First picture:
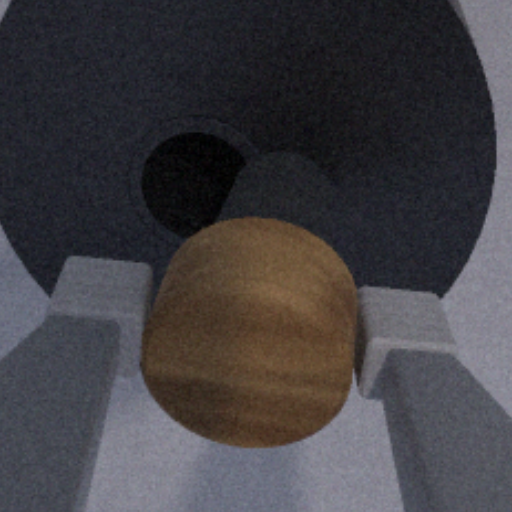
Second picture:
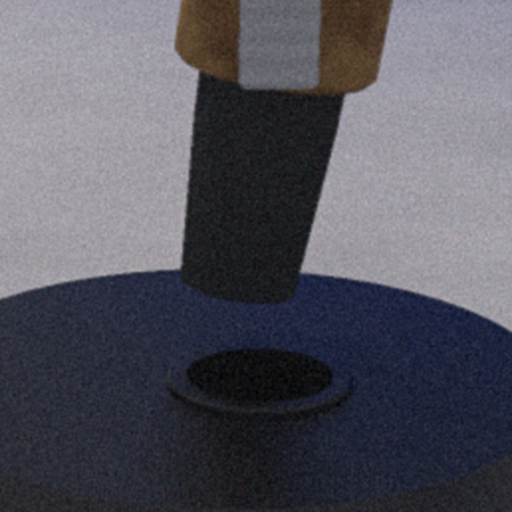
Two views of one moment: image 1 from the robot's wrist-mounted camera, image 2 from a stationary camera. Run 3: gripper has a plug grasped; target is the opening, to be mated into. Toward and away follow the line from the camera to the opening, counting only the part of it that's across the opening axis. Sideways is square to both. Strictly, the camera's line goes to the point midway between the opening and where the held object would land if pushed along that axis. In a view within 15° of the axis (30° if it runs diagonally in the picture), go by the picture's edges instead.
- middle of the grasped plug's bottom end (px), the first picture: (283, 196)
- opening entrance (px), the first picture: (197, 187)
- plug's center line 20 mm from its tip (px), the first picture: (267, 268)
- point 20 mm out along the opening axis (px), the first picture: (172, 237)
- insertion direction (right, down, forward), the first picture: [0.08, -0.43, 0.90]
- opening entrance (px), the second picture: (259, 374)
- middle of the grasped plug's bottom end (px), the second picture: (237, 283)
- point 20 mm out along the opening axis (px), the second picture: (264, 212)
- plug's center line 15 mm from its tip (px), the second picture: (257, 167)
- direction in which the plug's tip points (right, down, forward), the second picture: [-0.13, 0.88, 0.45]
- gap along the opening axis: 6.9 mm
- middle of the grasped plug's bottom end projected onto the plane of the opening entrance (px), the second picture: (236, 334)
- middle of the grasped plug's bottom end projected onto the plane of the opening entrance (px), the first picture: (287, 180)

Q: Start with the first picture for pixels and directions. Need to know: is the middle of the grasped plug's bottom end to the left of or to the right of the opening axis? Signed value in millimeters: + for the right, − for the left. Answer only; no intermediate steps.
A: 12.5

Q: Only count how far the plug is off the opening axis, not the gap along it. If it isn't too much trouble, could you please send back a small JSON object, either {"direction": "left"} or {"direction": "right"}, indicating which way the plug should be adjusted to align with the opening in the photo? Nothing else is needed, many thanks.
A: {"direction": "left"}

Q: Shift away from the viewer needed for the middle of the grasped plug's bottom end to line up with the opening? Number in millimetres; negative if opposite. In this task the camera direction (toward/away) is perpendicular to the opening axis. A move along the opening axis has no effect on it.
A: 6.6

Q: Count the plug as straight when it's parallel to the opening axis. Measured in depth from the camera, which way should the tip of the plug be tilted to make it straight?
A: Away from the camera

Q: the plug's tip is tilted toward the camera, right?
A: yes
